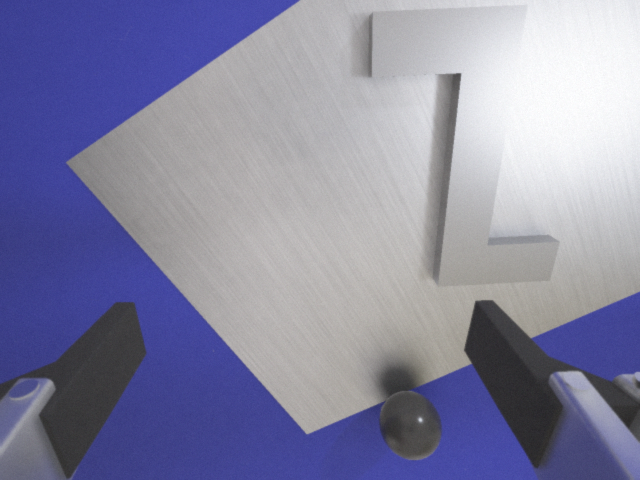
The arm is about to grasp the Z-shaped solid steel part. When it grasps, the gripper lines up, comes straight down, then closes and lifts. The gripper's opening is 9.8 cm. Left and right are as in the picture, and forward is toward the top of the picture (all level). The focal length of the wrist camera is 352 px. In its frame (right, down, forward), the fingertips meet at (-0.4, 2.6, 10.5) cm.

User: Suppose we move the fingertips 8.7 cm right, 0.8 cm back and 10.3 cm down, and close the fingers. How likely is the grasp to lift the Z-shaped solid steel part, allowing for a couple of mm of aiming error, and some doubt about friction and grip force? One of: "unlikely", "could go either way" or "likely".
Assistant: likely
